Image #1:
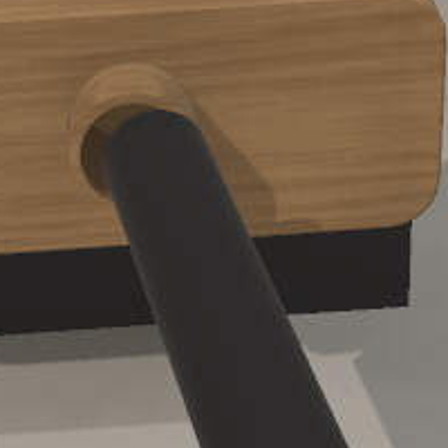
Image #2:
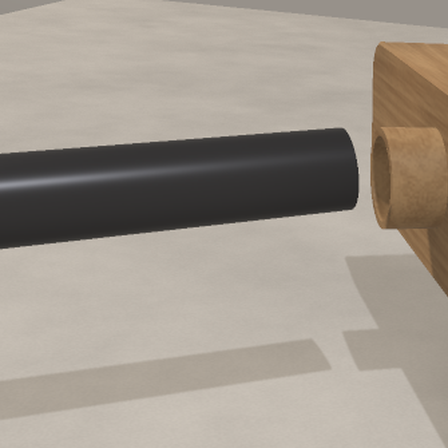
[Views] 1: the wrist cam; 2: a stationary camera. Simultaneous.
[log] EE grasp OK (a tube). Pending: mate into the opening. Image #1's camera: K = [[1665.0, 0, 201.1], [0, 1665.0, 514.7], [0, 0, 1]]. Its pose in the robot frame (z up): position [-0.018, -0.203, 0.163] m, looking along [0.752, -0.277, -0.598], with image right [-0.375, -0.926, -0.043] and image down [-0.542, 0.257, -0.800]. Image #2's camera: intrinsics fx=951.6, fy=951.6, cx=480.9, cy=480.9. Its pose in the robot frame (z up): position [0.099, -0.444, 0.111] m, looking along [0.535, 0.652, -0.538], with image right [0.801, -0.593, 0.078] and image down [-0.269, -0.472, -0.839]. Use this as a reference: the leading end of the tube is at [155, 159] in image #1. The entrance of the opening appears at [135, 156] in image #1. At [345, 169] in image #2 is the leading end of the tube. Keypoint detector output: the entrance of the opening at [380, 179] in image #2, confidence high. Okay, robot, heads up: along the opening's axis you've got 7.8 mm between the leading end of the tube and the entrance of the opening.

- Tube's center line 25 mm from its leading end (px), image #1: [189, 244]
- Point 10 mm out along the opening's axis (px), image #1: [137, 185]
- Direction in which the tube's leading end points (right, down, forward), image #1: [-0.20, -0.61, 0.76]
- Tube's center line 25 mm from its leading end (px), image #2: [218, 181]
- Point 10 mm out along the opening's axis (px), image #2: [331, 179]
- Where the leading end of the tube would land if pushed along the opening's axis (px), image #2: [384, 169]
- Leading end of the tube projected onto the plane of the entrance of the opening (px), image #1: [153, 137]
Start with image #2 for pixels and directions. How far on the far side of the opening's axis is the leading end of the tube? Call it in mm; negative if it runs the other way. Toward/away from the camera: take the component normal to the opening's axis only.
-3
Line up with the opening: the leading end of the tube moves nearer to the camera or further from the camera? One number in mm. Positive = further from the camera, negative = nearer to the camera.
+3
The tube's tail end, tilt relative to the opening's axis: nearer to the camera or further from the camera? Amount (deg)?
7 degrees nearer
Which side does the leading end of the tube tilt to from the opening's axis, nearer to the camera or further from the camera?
Further
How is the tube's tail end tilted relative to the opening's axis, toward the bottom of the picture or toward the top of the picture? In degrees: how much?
5 degrees down
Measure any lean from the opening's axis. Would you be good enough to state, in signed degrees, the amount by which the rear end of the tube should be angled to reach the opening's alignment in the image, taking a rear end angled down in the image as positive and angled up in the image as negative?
-5°
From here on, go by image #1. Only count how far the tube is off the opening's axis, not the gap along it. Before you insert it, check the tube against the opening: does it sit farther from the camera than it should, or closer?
Closer
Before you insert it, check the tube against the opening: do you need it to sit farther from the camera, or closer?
Farther
